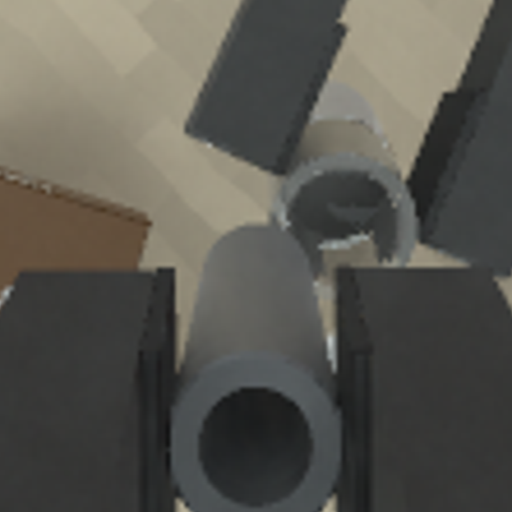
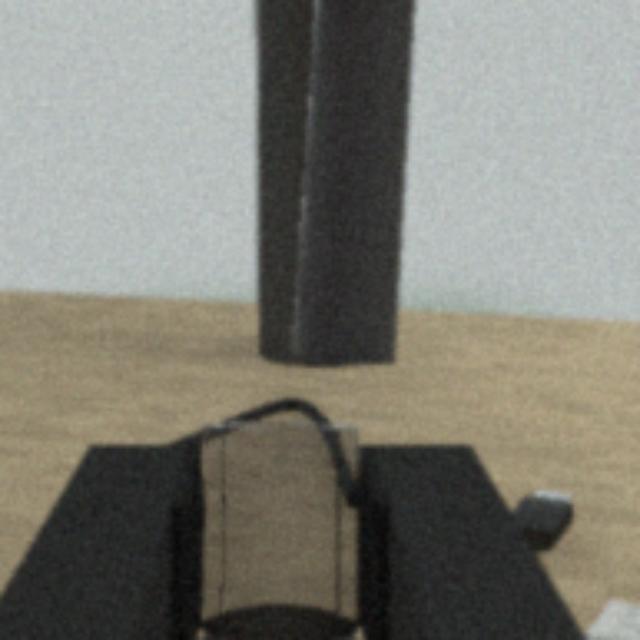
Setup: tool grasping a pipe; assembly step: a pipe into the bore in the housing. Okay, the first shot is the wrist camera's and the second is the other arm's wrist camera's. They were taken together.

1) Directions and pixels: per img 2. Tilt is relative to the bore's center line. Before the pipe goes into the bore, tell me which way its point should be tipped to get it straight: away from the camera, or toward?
Toward
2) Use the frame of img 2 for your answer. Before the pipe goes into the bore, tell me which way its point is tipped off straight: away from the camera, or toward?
Away
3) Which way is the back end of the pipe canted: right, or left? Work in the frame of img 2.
It's canted right.
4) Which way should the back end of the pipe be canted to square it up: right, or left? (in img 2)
It should be canted left.
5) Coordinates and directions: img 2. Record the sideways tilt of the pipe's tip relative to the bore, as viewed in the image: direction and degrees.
Left, 4°
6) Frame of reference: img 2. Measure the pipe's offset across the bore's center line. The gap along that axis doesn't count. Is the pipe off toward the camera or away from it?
away
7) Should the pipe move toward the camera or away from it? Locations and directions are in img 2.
toward
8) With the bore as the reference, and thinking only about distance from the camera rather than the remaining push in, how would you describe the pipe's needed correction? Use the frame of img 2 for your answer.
Closer to the camera
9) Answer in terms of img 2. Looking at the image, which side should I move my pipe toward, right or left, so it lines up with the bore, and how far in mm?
Left, 7.9 mm
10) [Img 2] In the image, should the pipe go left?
Yes
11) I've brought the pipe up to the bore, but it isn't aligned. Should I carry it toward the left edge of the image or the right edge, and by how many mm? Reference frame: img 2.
The left edge, 7.9 mm
